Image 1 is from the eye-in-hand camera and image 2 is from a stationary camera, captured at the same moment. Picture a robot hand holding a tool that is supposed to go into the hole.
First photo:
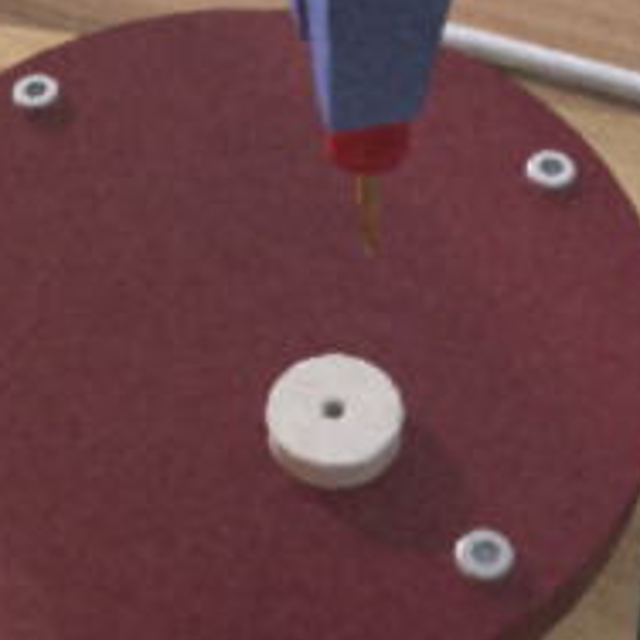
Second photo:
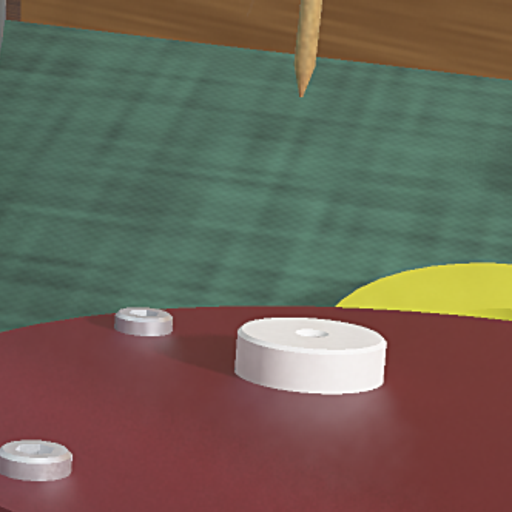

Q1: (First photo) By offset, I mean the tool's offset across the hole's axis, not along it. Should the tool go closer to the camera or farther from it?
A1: Closer
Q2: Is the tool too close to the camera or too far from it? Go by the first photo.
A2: Too far
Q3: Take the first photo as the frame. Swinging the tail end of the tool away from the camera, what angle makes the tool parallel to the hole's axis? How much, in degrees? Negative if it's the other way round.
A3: -1.8
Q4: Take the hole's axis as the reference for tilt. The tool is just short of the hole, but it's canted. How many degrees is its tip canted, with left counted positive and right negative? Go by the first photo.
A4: -1.7°
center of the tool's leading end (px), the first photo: [369, 253]
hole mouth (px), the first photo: [335, 408]
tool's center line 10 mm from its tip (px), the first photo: [368, 184]
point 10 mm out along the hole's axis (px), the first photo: [335, 355]
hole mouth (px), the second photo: [312, 333]
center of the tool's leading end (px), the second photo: [300, 96]
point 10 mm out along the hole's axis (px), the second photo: [320, 234]
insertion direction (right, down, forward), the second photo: [-0.09, 0.97, 0.23]
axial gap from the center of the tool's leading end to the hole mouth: 24 mm
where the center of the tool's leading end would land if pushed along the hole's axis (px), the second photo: [282, 337]
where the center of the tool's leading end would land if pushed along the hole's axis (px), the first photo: [365, 389]
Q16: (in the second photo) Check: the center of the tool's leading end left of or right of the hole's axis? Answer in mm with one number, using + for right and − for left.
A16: -3
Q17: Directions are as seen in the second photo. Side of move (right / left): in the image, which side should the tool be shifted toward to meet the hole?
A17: Right
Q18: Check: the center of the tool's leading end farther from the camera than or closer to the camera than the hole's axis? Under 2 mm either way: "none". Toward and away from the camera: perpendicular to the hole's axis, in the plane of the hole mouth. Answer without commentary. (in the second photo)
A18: closer
